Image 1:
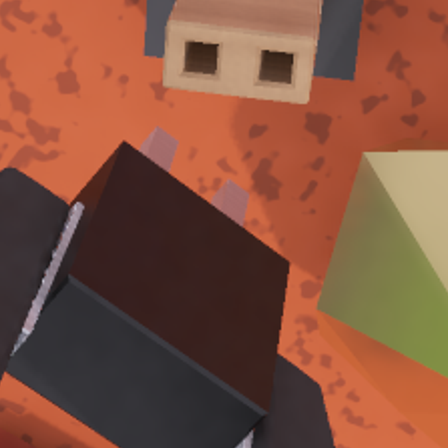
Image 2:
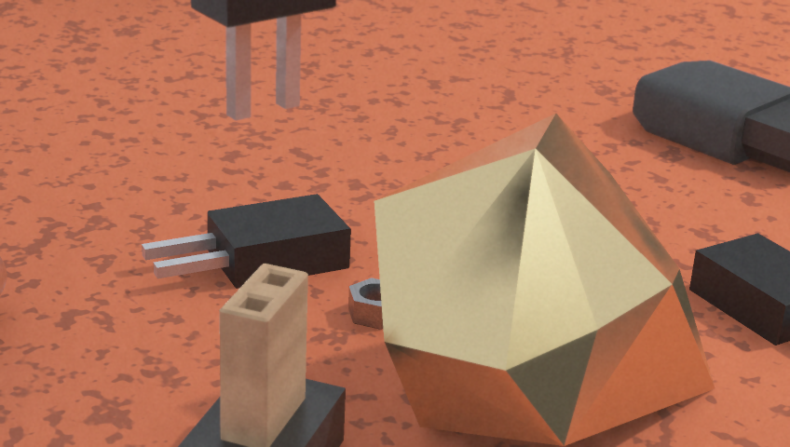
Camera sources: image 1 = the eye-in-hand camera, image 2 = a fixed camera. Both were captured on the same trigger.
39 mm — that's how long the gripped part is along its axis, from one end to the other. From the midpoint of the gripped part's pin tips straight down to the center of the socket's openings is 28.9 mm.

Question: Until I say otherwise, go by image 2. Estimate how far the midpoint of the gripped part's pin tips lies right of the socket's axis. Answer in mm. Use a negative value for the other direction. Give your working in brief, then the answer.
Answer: Tip at (263, 110), socket at (264, 289)
Gap along the axis ≈ 28.9 mm
Pushed straight in, it lands at (262, 293)
Its miss has a component of 2.7 px left
Scale that way ≈ 6.84 px/mm
Offset = 2.7 / 6.84 = 0.4 mm
=> -0.4
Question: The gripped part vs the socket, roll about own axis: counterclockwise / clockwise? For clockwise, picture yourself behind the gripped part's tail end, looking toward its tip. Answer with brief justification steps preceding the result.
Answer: Across its tip, its midline runs from (231, 117) to (294, 103)
Matched to the socket, that would run from (247, 123) to (278, 97)
So it's rolled about 33° clockwise
=> Clockwise
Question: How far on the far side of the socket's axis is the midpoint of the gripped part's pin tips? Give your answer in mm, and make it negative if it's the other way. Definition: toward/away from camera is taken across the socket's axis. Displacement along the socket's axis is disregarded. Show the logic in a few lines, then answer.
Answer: Image 2: tip at (263, 110), socket at (264, 289)
Image 1: tip at (195, 169), socket at (238, 63)
Let g be the gap along the axis, d the offset away from image 2's camera, and s the offset to the right in image 2
s ≈ -0.4 mm
In image 2 it looks 24.6 mm out along the axis: 0.87 g + 0.49 d = 24.6
In image 1 it looks -1.1 mm across the axis (right is positive): 0.84 d + 0.55 s = -1.1
Solving: g = 28.9 mm, d = -1.0 mm
=> -1.0
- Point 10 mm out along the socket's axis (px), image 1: (228, 96)
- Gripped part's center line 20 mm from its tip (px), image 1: (166, 268)
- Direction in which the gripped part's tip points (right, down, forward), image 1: [-0.03, -0.42, 0.91]
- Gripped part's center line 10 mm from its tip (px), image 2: (263, 41)
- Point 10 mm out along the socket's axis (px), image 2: (265, 229)
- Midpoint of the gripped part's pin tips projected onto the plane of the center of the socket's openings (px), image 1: (227, 63)
